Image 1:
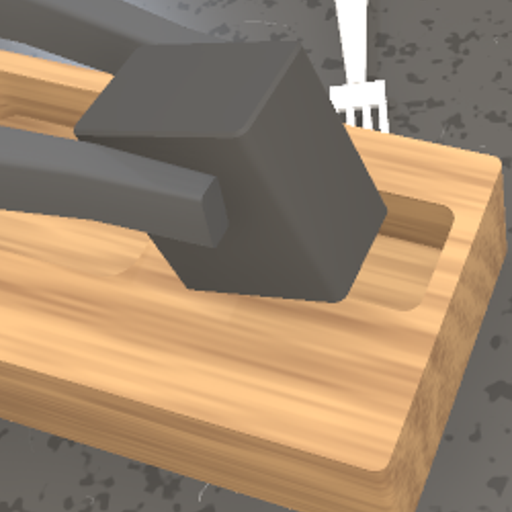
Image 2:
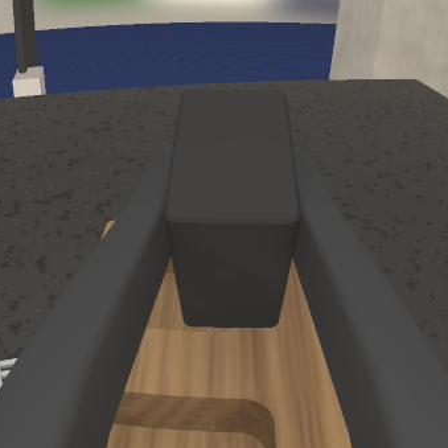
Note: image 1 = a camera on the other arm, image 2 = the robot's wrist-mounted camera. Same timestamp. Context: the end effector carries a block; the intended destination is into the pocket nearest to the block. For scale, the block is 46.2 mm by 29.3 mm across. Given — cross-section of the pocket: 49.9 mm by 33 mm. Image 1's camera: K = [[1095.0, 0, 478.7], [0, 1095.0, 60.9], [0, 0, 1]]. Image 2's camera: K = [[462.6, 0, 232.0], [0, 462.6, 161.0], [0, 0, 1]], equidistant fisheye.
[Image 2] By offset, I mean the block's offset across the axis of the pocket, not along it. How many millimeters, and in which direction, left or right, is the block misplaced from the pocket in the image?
15 mm, right
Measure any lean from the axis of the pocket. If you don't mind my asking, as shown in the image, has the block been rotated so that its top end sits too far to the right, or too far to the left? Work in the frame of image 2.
Its top end sits 3° too far to the left.
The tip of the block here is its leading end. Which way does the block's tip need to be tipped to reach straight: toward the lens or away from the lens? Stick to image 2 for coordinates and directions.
Toward the lens, by 16°.
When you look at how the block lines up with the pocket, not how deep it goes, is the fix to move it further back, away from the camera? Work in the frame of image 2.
Yes
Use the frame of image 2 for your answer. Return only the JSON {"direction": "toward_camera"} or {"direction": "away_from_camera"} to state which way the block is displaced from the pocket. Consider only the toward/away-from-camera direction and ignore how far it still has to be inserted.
{"direction": "toward_camera"}
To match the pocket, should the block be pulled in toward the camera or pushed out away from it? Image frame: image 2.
Pushed out
